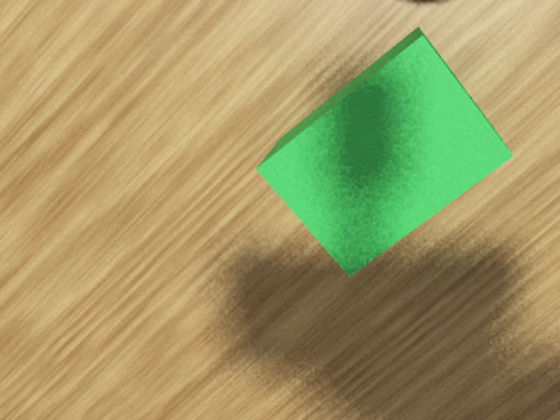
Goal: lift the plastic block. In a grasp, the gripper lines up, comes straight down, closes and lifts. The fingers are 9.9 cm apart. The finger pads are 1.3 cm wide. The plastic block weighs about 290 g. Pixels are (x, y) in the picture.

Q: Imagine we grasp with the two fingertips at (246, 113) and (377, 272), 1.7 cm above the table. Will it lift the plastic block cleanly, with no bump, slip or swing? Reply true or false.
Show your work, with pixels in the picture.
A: Way in: clear.
The fingers overlap it by 4.5 cm from their tips.
Width at the pads: 5.9 cm
Once gripped, the pads press on it head-on.
Weight: about 290 g
Center of mass: (385, 146), 4.2 cm horizontally from the middle of where it's gripped
The pads can hold that.
Answer: true
